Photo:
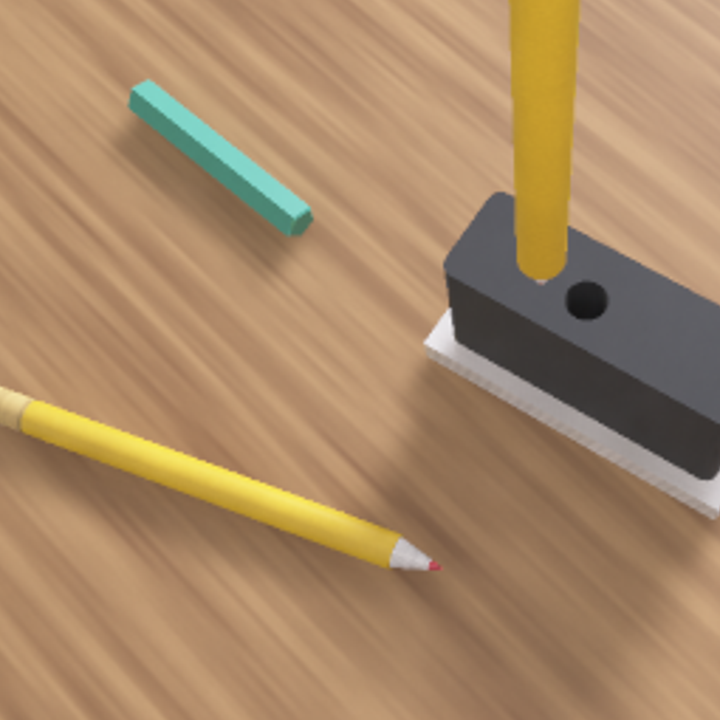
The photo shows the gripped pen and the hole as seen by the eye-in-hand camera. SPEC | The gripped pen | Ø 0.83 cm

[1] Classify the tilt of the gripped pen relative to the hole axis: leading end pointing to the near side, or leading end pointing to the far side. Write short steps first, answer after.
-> If it were straight, the gripped pen would be seen about 27° from end-on
It's seen about 23° from end-on
Its upper end leans 27 - 23 = 4° to the near side, so its leading end points to the far side
Final answer: far side
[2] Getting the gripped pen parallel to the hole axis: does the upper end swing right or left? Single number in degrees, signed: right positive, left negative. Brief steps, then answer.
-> Leading end at [541, 283]
50 mm back along its center line: [542, 138]
If it were straight, that would be at [540, 117]
The difference has a component of 3.2 px right
At about 7.23 px/mm, that's 3.2 / 7.23 = 0.4 mm
Its upper end leans asin(0.4 / 50) = 0° that way
Final answer: 0
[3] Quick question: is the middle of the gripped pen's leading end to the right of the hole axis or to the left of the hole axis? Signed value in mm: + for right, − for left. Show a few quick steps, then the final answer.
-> Leading end at [541, 283], hole at [586, 300]
Gap along the axis ≈ 40.9 mm
Pushed straight in, it lands at [541, 376]
Its miss has a component of 42.4 px left
Scale that way ≈ 4.89 px/mm
Offset = 42.4 / 4.89 = 8.7 mm
Final answer: -8.7
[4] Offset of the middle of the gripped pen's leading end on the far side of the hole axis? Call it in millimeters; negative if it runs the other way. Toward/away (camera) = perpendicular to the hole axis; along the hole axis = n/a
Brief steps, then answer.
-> Leading end at [541, 283], hole at [586, 300]
Gap along the axis ≈ 40.9 mm
Pushed straight in, it lands at [541, 376]
Its miss has a component of 76.8 px to the near side
Scale that way ≈ 4.44 px/mm
Offset = 76.8 / 4.44 = 17.3 mm
Final answer: -17.3
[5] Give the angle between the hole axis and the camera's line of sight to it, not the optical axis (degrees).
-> 27 degrees
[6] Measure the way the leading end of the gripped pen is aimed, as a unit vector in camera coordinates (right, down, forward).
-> [0.04, 0.31, 0.95]
